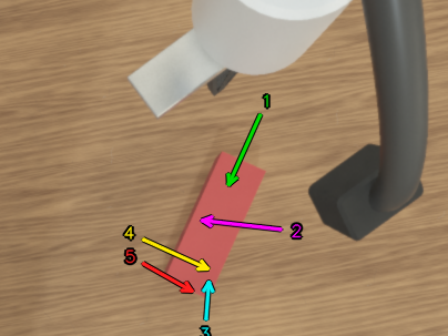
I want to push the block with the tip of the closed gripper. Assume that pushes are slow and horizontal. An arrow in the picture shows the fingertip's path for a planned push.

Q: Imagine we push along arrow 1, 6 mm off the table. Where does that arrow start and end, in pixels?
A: From (260, 115) to (228, 184)

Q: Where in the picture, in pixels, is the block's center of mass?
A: (212, 224)

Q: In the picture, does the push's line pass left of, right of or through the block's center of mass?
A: Through it

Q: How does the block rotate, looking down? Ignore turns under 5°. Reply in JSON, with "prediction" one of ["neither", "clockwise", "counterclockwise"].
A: {"prediction": "neither"}
